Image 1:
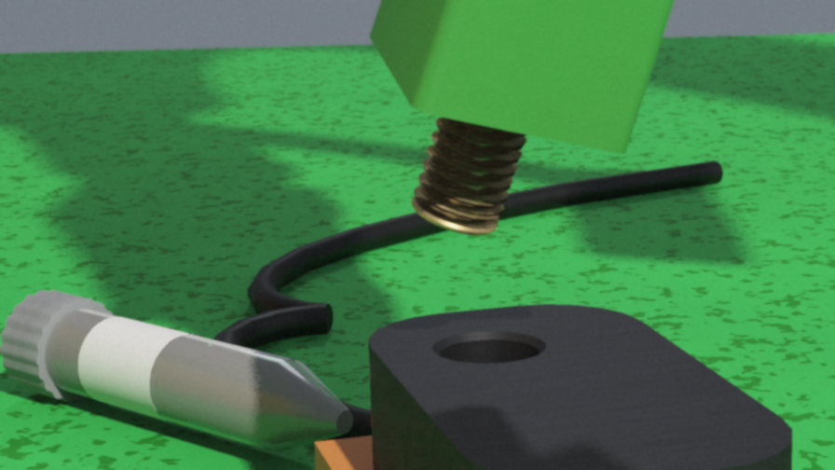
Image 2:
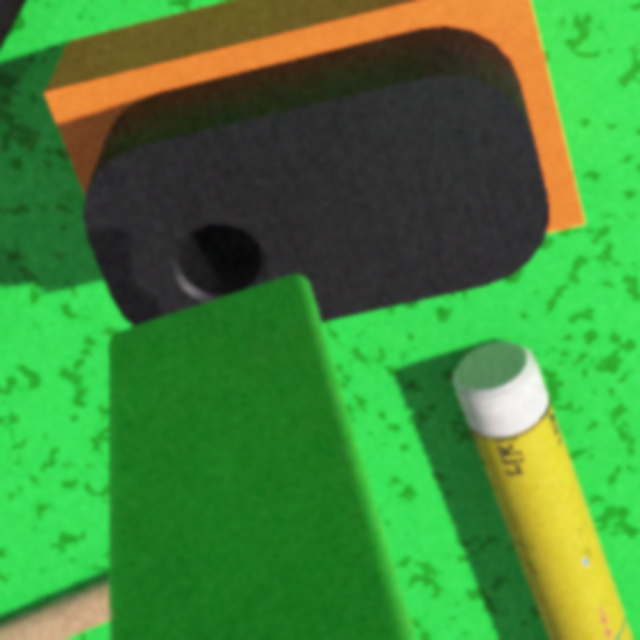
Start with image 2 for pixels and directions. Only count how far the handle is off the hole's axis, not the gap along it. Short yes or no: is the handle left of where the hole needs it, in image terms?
No
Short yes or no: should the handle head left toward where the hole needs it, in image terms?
Yes
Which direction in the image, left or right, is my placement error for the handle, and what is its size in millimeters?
Right, 3 mm
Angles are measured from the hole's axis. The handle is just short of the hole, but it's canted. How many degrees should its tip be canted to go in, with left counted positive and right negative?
-5.3°
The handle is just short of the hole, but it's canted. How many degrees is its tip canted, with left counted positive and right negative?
+5.3°
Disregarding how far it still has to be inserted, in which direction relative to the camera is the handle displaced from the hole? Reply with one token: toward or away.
away
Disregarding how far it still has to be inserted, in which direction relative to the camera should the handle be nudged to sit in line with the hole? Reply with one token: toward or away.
toward
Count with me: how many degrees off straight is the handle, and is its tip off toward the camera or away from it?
19.7 degrees, away from the camera.
